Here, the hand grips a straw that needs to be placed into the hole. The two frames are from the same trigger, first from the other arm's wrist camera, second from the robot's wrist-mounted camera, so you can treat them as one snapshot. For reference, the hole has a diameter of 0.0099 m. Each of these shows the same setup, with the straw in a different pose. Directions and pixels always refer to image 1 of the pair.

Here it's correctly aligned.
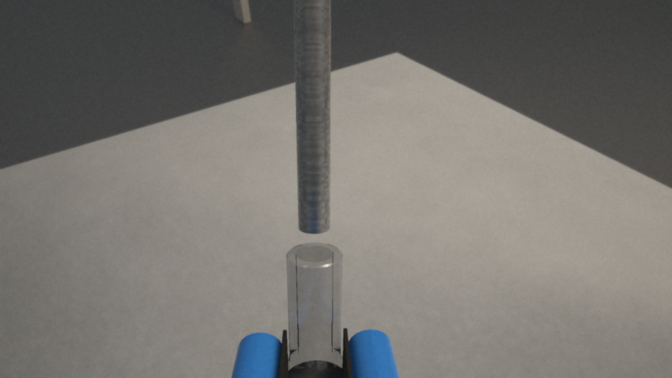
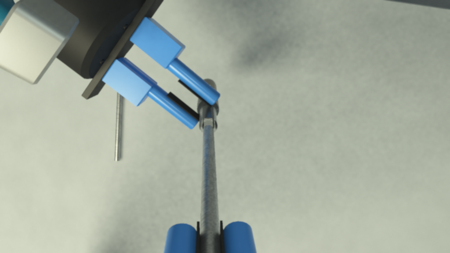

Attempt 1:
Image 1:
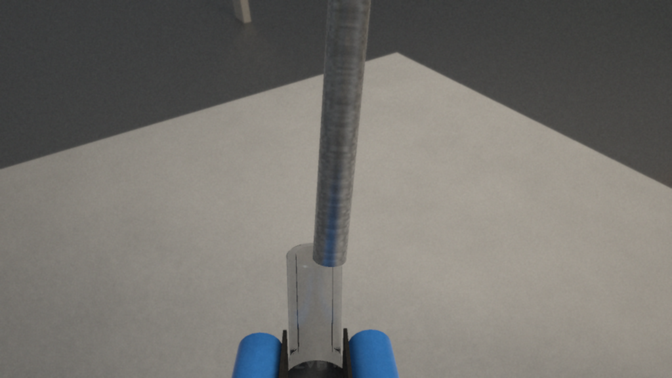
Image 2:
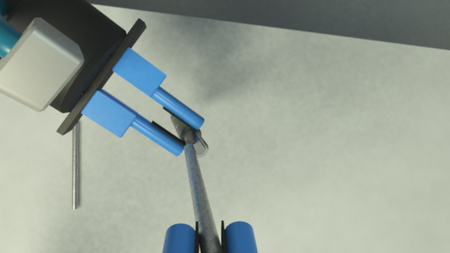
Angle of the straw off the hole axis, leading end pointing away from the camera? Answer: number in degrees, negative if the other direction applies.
5
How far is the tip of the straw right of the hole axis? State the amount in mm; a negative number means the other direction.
4
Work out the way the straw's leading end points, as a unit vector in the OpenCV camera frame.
[-0.07, 0.93, 0.36]
